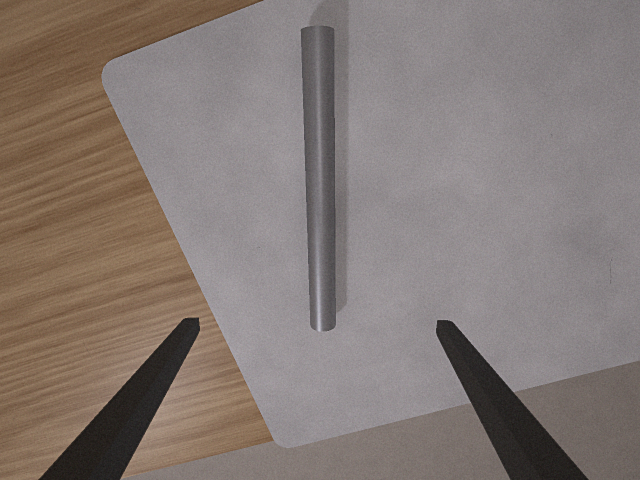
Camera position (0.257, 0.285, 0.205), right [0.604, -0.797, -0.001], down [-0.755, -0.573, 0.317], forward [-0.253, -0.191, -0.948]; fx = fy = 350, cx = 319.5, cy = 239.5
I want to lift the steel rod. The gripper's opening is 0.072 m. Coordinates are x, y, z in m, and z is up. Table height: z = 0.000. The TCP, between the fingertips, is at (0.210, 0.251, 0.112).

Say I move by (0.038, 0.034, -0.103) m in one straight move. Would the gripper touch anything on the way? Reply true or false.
false

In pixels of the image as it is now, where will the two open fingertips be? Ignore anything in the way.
(245, 136) and (379, 138)

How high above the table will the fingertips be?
0.009 m
